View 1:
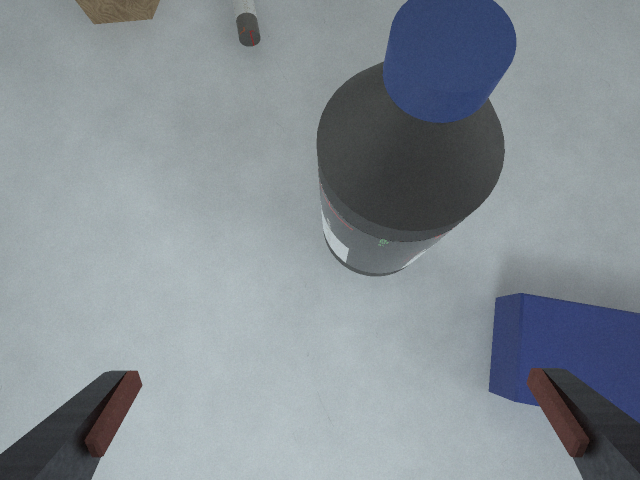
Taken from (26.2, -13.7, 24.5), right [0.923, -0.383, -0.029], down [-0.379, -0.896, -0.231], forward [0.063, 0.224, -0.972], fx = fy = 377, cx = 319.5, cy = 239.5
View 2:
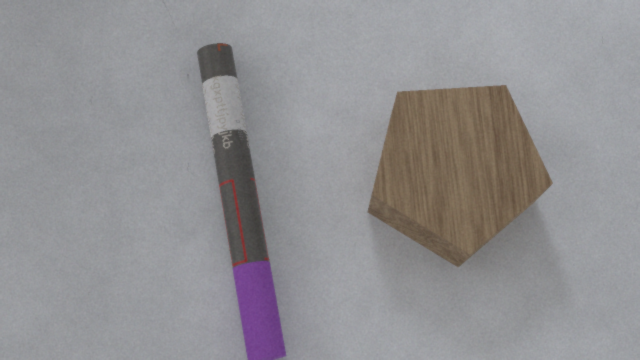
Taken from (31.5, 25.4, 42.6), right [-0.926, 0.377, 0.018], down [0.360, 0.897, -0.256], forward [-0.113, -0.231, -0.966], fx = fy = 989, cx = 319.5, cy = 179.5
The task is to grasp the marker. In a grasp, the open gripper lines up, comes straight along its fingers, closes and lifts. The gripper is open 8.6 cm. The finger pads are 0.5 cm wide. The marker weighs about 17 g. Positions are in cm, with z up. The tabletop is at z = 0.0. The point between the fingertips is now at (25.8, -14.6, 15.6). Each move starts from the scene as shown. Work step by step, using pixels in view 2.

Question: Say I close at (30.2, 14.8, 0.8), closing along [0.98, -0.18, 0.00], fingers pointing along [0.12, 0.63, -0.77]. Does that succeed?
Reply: Open fingertips: (141, 216) and (336, 179)
Their height above the table: 0.8 cm
Way in: clear.
The fingers overlap it by 1.2 cm from their tips.
Width at the pads: 1.5 cm
Once gripped, the pads press on it head-on.
Weight: about 17 g
Center of mass: (239, 199)
The pads can hold that.
Answer: Yes

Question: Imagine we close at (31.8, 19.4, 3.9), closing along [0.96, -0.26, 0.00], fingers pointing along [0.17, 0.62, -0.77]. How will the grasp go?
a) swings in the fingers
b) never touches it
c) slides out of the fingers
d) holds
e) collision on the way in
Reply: Open fingertips: (128, 311) and (346, 285)
Their height above the table: 3.9 cm
Way in: clear.
Between the pads: nothing. They close 2.7 cm short of it.
Answer: b

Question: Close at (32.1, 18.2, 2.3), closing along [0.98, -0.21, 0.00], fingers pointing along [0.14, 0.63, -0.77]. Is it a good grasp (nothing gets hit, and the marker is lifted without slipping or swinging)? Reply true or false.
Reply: Open fingertips: (119, 297) and (327, 262)
Their height above the table: 2.3 cm
Way in: clear.
Between the pads: nothing. They close 0.7 cm short of it.
Answer: false

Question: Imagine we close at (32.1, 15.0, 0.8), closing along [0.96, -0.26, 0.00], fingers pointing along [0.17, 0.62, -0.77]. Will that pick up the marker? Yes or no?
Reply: Open fingertips: (100, 229) and (299, 207)
Their height above the table: 0.8 cm
Way in: clear.
The fingers overlap it by 1.2 cm from their tips.
Width at the pads: 1.5 cm
Once gripped, the pads press on it about 5° from head-on.
Weight: about 17 g
Center of mass: (239, 199)
The pads can hold that.
Answer: Yes

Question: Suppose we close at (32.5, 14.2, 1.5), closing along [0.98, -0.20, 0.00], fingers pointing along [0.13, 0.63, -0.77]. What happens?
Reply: Open fingertips: (81, 218) and (281, 182)
Their height above the table: 1.5 cm
Way in: clear.
The fingers overlap it by 0.3 cm from their tips.
They only catch its edge, so the first finger pushes it aside.
Answer: A finger catches its edge, and pushes it aside.
